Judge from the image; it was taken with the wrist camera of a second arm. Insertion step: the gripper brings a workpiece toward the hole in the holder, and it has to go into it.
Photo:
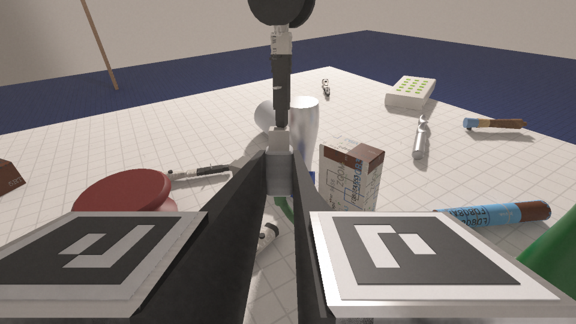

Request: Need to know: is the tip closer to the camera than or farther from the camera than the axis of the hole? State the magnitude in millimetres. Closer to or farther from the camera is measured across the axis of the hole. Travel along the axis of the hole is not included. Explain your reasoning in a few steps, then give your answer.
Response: Tip at (281, 126), hole at (279, 128)
Gap along the axis ≈ 0.2 mm
Pushed straight in, it lands at (281, 127)
Its miss has a component of 1.3 px farther from the camera
Scale that way ≈ 0.56 px/mm
Offset = 1.3 / 0.56 = 2.3 mm
=> farther, 2.3 mm
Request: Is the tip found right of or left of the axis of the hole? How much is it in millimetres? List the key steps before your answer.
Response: Tip at (281, 126), hole at (279, 128)
Gap along the axis ≈ 0.2 mm
Pushed straight in, it lands at (281, 127)
Its miss has a component of 2.7 px right
Scale that way ≈ 2.42 px/mm
Offset = 2.7 / 2.42 = 1.1 mm
=> right, 1.1 mm
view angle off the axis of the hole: 76 degrees
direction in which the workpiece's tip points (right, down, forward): [0.00, 0.94, 0.35]
